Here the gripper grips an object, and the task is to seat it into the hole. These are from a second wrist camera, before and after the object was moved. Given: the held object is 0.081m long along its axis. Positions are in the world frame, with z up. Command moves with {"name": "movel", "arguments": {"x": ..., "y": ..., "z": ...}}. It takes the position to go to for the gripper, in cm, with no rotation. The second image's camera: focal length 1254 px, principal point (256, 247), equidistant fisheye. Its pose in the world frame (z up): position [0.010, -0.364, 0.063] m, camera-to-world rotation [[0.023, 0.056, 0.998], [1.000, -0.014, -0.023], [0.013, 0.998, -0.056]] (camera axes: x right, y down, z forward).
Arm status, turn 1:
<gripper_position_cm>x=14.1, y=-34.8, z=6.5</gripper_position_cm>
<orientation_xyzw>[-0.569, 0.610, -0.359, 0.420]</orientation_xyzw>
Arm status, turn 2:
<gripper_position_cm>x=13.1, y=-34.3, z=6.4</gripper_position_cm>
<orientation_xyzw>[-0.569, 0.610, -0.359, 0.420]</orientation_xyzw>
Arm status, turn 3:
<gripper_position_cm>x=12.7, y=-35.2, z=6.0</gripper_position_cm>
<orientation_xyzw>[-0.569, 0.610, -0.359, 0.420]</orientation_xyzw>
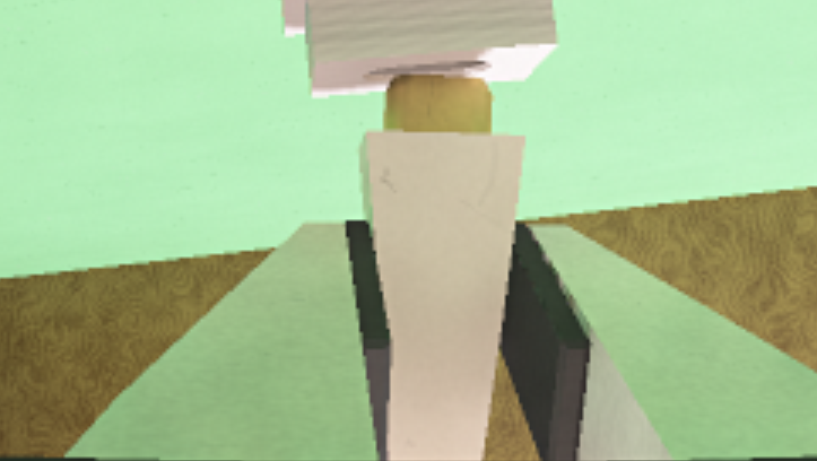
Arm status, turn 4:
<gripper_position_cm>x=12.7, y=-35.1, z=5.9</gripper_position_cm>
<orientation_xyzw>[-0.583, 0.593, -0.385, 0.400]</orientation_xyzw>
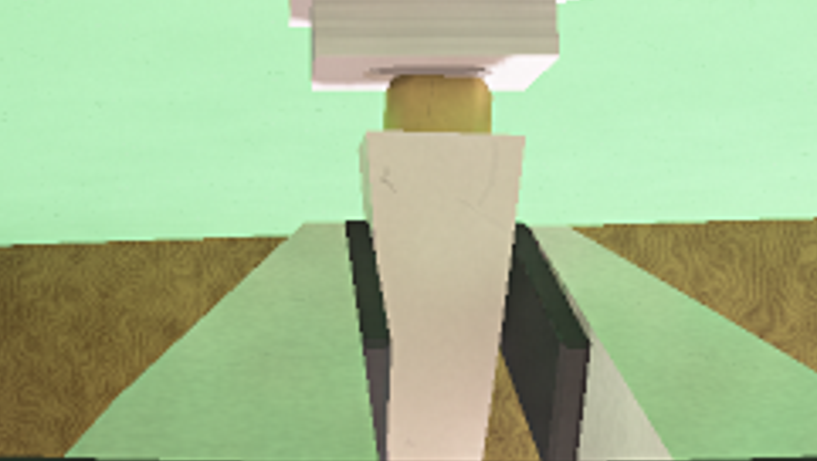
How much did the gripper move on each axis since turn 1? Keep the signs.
x=-1.4, y=-0.3, z=-0.6
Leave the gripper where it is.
{"name": "movel", "arguments": {"x": 12.7, "y": -35.1, "z": 5.9}}
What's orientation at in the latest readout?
[-0.583, 0.593, -0.385, 0.400]
